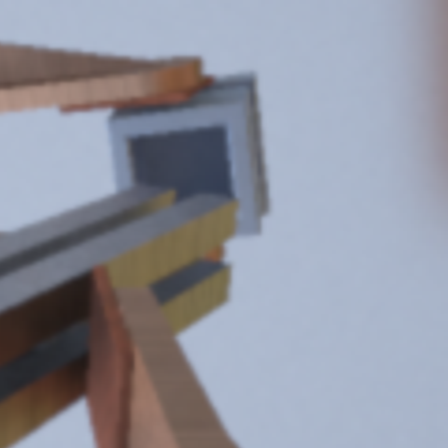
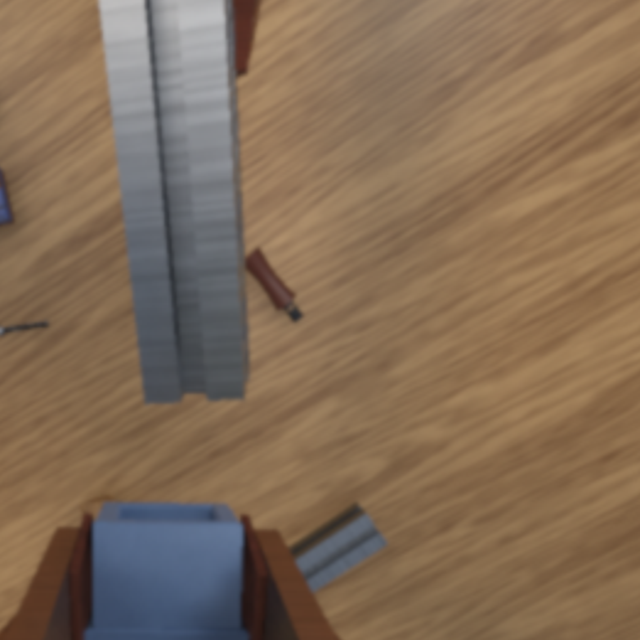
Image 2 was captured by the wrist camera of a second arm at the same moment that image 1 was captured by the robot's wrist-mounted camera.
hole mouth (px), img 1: x=182, y=177
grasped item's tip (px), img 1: x=183, y=242
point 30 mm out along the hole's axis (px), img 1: x=169, y=214
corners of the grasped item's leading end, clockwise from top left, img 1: x=139, y=184, x=239, y=198, x=229, y=301, x=132, y=282
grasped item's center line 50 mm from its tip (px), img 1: x=60, y=304
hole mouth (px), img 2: x=166, y=511
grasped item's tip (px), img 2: x=199, y=387
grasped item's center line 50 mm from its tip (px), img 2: x=178, y=118
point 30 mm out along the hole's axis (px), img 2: x=167, y=368
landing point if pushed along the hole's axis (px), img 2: x=197, y=511
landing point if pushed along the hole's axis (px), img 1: x=193, y=207
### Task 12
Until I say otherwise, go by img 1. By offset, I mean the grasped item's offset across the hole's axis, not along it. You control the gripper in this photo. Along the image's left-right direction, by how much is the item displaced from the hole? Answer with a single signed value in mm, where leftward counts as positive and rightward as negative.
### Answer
-2.9 mm
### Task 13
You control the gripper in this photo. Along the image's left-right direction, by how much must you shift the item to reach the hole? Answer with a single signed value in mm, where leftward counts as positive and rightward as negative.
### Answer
+2.9 mm
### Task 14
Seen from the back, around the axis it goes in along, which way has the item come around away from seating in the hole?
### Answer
Clockwise
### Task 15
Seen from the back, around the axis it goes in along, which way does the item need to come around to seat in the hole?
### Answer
Counterclockwise
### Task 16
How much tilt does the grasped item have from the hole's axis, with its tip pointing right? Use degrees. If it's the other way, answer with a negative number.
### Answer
18
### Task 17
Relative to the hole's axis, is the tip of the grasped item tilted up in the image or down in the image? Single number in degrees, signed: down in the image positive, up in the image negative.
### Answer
3
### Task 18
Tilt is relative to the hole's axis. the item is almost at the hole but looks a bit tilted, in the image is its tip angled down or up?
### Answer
its tip is angled down.
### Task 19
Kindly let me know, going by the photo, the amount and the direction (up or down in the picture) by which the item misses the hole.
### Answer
Down, 6.4 mm
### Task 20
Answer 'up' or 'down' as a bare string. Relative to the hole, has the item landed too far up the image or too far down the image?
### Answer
down
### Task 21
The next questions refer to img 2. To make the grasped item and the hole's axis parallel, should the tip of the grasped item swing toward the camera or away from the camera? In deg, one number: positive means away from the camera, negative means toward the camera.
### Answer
-17
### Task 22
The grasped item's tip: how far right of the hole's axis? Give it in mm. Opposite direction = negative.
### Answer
6.7
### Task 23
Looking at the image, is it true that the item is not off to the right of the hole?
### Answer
No
